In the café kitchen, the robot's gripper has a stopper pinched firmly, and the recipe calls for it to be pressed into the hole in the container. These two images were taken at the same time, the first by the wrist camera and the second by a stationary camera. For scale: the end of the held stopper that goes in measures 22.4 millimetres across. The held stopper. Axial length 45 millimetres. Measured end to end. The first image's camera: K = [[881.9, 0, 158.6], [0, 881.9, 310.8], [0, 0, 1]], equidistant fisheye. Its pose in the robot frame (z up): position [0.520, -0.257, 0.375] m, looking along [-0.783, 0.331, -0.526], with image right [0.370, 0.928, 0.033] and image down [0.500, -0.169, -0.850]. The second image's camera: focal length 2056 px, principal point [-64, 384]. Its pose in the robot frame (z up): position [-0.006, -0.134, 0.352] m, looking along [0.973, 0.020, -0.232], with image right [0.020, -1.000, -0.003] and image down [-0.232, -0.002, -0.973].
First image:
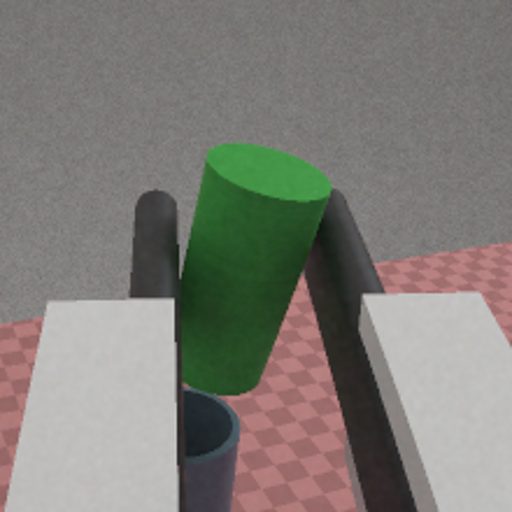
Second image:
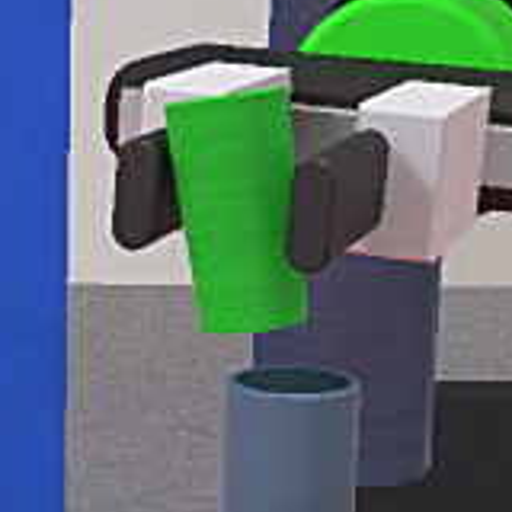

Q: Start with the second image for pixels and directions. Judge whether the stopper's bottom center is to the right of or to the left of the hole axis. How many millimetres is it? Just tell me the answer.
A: Left, 7.7 mm
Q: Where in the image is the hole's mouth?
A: [292, 380]
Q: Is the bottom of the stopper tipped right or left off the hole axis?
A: Right
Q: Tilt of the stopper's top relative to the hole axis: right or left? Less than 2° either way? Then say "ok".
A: Left
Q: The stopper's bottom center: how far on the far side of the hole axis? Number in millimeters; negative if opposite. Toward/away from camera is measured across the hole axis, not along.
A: -3.2
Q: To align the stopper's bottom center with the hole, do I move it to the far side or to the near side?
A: Far side
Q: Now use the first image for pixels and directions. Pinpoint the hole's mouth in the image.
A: [178, 422]
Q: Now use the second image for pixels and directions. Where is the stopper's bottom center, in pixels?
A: [254, 324]
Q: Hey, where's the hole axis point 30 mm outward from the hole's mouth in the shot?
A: [298, 229]
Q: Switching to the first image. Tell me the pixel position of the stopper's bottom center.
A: [213, 364]
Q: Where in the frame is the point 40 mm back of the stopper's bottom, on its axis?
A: [263, 192]
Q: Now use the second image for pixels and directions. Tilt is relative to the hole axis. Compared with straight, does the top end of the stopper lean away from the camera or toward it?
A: away
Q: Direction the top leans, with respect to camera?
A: Away from the camera.
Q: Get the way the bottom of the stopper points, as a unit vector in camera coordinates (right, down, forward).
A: [0.15, 0.98, 0.15]
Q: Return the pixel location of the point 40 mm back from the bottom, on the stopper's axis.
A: [228, 119]
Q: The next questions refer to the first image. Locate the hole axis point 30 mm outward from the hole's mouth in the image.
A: [186, 299]
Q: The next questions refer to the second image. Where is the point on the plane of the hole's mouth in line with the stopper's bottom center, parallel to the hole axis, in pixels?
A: [252, 382]
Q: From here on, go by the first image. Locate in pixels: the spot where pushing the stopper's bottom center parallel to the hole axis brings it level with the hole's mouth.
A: [209, 408]
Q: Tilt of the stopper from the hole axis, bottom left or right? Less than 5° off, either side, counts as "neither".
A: Left
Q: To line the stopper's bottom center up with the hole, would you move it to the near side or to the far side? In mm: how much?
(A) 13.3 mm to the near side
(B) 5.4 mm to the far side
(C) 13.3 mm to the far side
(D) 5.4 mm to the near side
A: D
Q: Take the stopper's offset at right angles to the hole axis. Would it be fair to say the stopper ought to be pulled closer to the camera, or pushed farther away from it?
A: pulled
